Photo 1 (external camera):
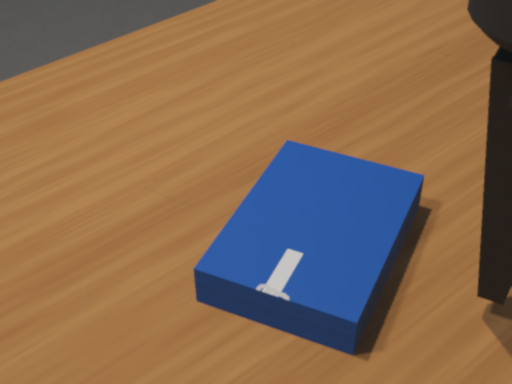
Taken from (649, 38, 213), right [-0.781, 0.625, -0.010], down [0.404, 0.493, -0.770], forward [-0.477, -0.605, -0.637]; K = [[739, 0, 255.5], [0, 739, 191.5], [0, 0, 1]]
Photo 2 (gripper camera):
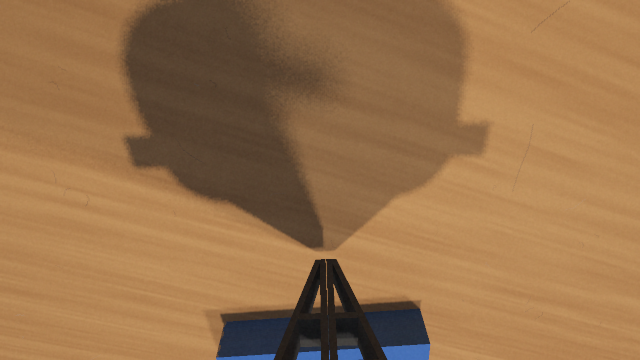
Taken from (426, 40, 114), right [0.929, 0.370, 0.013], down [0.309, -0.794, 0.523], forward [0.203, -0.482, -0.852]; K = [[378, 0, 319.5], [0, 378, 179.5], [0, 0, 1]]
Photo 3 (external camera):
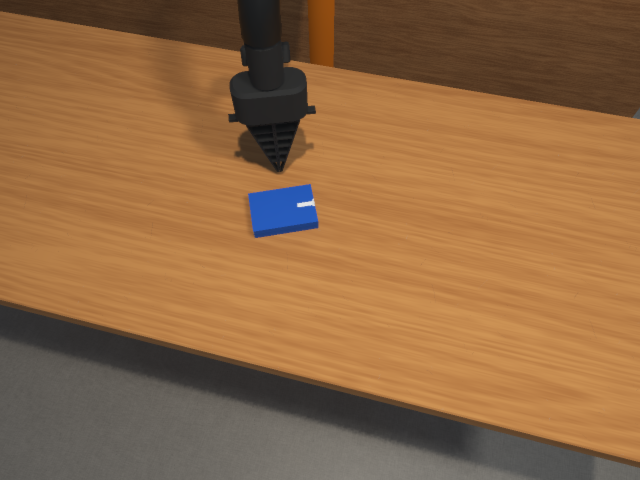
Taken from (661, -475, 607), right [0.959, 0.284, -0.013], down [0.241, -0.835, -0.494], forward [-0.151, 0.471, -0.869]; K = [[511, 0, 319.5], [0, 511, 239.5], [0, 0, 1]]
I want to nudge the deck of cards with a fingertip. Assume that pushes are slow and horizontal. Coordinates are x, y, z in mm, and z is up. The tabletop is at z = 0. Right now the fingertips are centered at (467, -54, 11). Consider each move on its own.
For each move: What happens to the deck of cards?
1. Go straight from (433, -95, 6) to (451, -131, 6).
It slides, and turns counterclockwise by about 20° (seen from above).
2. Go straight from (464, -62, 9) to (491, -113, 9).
It slides along with almost no turn.
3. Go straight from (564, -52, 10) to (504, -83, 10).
It slides, and turns counterclockwise by about 15° (seen from above).
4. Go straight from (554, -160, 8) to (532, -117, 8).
It slides, and turns counterclockwise by about 20° (seen from above).
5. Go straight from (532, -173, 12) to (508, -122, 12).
It slides, and turns counterclockwise by about 10° (seen from above).
